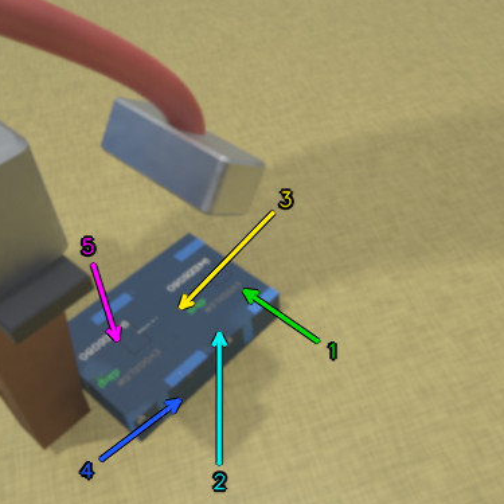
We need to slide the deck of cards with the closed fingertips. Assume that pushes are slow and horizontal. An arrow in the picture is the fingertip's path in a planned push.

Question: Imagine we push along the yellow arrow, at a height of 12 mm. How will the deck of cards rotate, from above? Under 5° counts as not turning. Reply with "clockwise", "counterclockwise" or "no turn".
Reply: no turn
